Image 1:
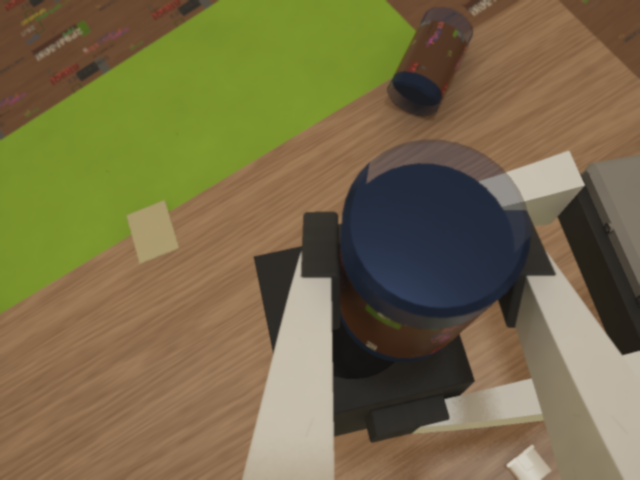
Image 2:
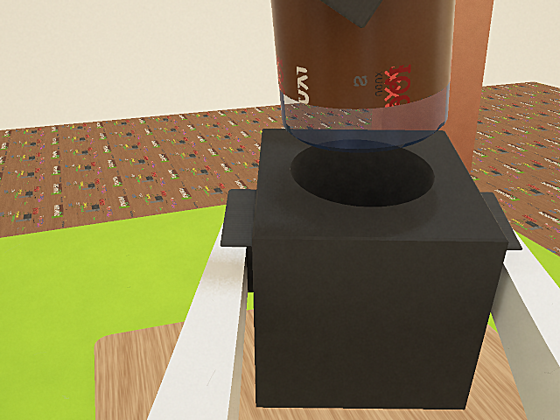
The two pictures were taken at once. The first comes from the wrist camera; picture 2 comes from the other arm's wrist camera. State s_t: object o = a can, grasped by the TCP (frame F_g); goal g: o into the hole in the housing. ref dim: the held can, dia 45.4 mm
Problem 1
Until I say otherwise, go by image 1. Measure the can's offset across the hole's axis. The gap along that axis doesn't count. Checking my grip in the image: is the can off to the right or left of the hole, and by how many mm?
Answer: Right, 15.9 mm
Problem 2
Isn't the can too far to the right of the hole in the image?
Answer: Yes
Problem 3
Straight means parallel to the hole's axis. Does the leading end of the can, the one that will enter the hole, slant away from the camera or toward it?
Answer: away
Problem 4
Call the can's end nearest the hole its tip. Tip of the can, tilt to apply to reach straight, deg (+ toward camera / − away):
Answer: 5°
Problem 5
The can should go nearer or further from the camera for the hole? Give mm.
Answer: Nearer, 4.3 mm.
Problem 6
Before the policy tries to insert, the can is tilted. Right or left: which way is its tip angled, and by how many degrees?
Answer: Left, 2 degrees
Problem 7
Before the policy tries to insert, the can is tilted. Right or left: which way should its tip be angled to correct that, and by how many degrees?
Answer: Right, 2 degrees
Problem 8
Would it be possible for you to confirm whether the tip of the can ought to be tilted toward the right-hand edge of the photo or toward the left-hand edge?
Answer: It ought to be tilted toward the right-hand edge.
